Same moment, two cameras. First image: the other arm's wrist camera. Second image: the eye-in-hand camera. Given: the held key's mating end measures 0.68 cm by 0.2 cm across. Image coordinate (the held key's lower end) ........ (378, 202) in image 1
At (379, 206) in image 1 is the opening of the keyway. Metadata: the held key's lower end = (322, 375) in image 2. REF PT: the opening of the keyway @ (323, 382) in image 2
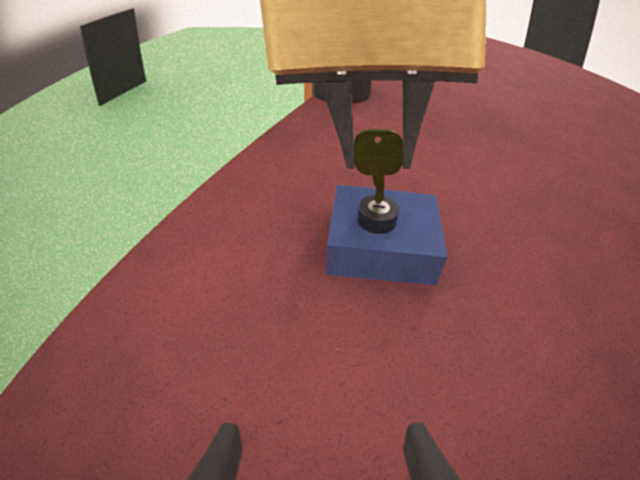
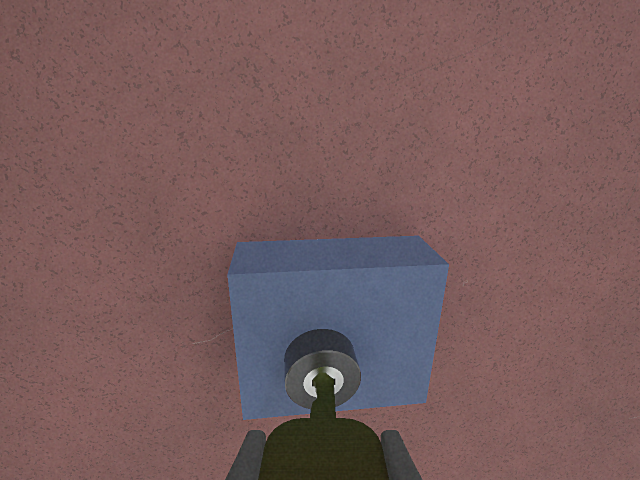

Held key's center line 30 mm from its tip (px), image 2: (323, 460)
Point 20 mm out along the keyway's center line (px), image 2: (333, 440)
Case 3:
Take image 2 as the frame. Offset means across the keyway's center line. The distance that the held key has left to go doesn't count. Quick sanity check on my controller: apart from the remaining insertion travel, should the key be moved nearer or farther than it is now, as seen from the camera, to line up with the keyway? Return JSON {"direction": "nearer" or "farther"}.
{"direction": "farther"}
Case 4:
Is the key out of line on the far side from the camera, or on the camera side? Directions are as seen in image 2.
On the camera side, 3 mm.
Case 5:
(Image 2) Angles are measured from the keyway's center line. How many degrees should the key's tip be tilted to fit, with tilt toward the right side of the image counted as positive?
-6°
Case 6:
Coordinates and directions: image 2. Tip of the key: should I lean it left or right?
Left.
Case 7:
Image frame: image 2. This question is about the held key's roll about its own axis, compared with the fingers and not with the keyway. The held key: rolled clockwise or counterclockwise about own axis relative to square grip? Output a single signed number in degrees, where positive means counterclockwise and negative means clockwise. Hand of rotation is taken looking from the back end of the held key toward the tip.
0
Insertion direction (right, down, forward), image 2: [-0.12, -0.37, 0.92]
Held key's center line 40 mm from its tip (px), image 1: (378, 140)
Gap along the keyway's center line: 0 mm
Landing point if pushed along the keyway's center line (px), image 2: (322, 374)
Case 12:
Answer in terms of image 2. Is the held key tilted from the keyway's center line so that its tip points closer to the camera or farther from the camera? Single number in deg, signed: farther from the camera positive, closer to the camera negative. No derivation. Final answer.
8
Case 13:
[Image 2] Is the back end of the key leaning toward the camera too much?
Yes
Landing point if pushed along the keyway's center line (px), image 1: (378, 203)
